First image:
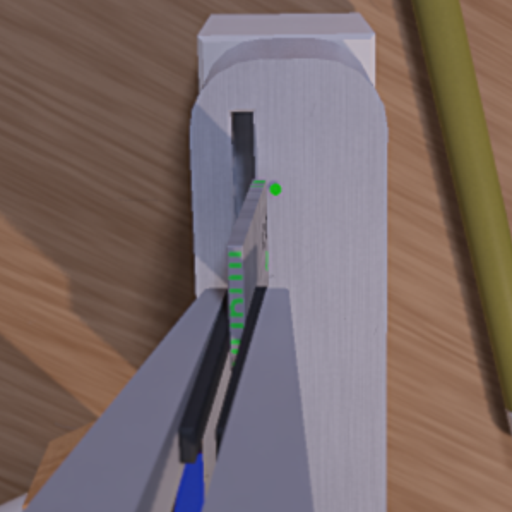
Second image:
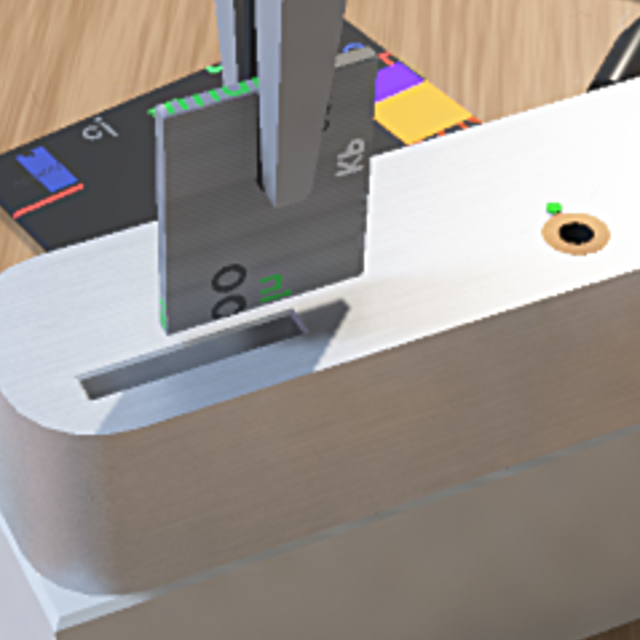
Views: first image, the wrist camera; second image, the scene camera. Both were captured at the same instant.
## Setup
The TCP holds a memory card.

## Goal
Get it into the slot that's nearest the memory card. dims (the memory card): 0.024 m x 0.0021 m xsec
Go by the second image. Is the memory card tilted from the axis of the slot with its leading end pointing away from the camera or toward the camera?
away
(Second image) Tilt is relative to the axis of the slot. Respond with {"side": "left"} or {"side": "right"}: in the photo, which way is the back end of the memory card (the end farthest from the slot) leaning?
{"side": "right"}
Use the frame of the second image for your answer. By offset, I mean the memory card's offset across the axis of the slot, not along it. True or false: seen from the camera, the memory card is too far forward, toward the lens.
False
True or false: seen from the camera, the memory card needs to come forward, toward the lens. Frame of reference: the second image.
True
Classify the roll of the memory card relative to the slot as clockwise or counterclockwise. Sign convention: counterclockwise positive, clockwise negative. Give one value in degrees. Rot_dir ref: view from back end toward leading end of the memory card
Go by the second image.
0
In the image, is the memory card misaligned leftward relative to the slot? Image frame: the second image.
No
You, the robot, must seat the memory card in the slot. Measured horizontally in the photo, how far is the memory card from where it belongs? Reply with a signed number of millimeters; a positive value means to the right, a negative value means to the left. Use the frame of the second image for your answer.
+8 mm
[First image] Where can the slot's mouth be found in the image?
[244, 189]
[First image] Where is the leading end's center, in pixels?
[261, 250]
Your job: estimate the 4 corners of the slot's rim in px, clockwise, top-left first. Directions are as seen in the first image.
[230, 112], [253, 112], [257, 264], [235, 264]
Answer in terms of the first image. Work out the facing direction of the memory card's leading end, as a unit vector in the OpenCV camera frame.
[0.02, -0.22, 0.97]
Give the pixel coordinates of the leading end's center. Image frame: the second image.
[262, 300]
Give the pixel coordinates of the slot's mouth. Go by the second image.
[192, 354]
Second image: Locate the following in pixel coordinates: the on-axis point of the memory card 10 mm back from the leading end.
[264, 236]
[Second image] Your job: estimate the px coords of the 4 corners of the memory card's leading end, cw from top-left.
[159, 325], [354, 264], [363, 276], [167, 337]
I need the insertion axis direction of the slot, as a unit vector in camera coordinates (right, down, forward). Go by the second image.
[0.03, 0.74, 0.67]
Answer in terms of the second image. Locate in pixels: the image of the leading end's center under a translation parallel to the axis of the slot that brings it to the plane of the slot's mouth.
[262, 314]
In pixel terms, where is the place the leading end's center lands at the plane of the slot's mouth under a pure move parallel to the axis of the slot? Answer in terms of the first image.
[261, 246]
